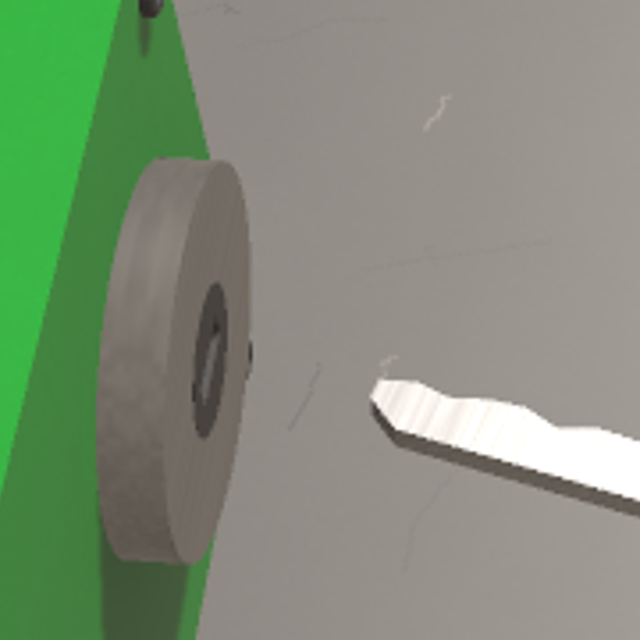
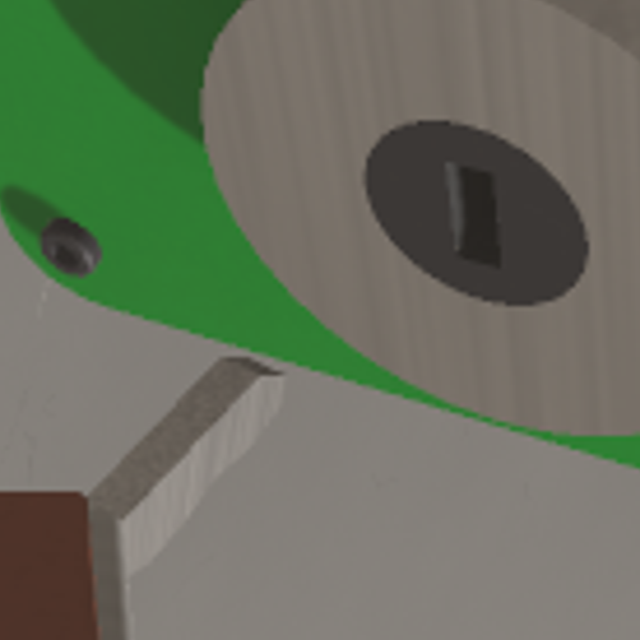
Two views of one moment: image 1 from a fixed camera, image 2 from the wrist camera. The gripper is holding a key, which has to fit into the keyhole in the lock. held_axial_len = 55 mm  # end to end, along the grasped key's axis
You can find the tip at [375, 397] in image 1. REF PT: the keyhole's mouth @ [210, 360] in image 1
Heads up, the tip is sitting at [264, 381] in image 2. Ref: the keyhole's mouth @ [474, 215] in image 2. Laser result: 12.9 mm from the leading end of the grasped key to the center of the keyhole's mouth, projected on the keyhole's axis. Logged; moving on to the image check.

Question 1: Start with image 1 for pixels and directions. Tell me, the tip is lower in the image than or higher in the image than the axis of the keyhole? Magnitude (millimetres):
2 mm lower
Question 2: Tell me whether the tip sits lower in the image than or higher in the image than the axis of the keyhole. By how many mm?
2 mm lower
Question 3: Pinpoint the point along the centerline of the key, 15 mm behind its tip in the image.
[550, 447]
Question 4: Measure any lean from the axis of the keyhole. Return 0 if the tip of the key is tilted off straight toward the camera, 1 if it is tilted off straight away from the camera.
1
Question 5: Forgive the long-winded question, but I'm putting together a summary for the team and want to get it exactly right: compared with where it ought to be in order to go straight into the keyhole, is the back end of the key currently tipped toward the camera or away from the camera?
Toward
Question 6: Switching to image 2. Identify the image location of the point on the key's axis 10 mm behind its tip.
[157, 495]
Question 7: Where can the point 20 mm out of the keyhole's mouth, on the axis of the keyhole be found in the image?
[272, 509]
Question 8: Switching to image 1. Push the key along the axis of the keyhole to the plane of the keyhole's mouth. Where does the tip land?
[218, 386]
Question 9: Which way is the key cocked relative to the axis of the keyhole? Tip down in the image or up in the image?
up
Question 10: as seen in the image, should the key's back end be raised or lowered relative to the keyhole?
it should be raised.
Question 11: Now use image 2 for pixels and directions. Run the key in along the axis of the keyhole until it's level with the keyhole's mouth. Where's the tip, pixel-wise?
[393, 197]
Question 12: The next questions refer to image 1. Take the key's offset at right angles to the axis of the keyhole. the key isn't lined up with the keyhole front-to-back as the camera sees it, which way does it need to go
forward, toward the camera
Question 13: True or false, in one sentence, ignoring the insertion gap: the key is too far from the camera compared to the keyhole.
True, it is too far from the camera.
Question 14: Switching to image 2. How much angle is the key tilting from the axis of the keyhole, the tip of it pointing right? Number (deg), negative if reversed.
6
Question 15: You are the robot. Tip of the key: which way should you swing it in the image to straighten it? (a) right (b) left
b
